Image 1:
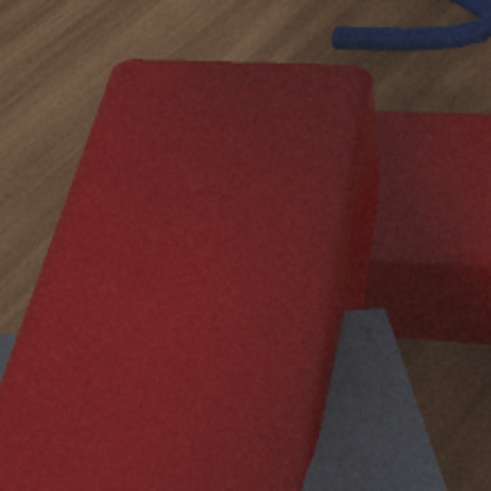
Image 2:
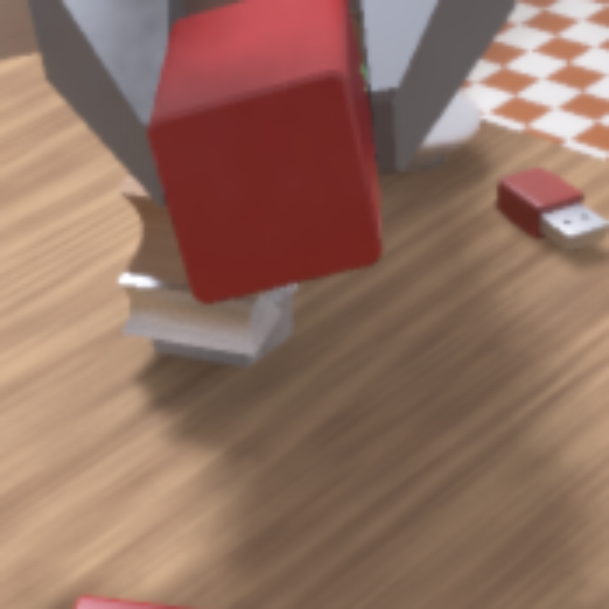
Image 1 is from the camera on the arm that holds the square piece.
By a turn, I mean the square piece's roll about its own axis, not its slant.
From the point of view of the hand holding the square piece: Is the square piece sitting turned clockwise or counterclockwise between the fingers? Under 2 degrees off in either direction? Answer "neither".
clockwise
